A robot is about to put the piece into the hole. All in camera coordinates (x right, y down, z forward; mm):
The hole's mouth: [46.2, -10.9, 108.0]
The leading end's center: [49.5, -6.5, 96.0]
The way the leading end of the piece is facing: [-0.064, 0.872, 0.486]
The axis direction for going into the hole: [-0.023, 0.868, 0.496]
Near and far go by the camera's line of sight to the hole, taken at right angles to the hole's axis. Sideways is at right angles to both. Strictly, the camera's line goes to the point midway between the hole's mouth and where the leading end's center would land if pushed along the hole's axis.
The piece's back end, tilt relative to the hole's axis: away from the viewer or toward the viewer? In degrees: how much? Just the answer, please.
2° away
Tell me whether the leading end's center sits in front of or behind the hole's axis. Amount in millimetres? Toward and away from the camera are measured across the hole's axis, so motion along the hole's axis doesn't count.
9.6 mm in front
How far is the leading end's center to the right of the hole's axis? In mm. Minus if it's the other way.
8.7
